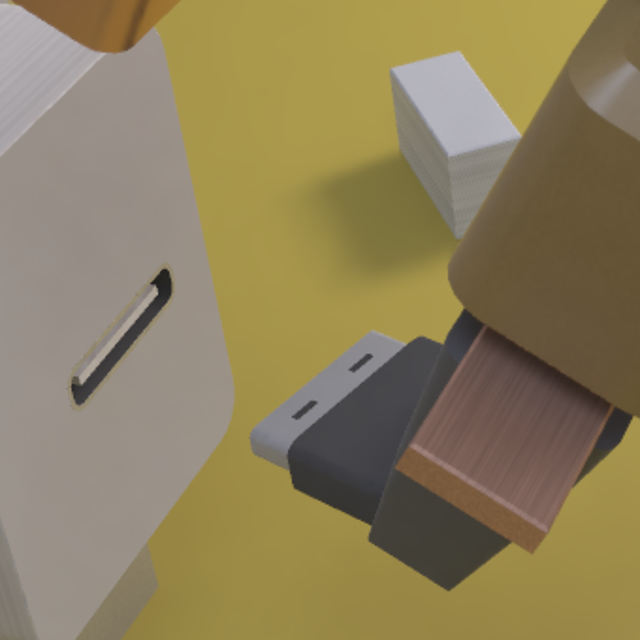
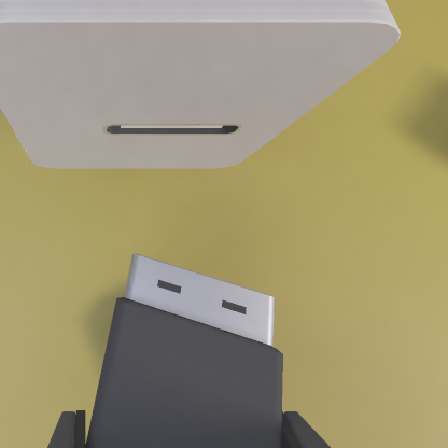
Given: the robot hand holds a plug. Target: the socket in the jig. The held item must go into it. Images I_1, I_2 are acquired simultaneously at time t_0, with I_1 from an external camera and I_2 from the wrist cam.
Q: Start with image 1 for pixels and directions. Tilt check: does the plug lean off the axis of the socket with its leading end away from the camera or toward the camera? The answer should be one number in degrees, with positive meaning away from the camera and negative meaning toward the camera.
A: 12

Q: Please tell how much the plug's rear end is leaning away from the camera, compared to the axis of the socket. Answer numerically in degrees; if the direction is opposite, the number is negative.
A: -12

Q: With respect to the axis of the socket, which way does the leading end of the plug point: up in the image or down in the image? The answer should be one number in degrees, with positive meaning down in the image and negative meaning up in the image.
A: -11

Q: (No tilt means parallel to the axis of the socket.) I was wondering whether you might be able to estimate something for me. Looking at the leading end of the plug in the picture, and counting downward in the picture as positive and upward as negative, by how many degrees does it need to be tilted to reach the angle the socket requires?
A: +11°

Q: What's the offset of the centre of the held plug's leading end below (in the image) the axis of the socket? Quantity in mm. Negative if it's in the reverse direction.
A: 3.5

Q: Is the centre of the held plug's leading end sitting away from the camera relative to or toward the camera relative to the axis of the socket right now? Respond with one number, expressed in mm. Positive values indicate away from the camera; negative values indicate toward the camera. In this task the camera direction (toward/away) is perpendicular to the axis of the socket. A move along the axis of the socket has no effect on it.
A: 10.6

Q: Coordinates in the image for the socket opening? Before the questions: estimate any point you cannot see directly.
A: (123, 334)

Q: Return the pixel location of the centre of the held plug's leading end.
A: (315, 391)

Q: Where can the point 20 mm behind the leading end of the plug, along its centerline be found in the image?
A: (401, 428)

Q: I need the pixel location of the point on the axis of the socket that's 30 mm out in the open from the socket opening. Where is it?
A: (271, 362)

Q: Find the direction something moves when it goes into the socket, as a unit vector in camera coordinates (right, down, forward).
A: [-0.92, -0.16, 0.35]

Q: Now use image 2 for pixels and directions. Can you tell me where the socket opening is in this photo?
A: (171, 129)

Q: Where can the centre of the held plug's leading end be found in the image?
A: (200, 274)

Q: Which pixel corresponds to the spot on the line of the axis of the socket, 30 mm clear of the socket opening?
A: (184, 252)

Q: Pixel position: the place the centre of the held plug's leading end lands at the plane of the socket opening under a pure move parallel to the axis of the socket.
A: (184, 140)

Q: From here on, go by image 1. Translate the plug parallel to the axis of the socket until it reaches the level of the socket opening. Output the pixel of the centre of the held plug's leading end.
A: (148, 359)

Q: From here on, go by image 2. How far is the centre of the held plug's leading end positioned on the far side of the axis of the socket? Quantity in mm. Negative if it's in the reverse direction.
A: 10.8
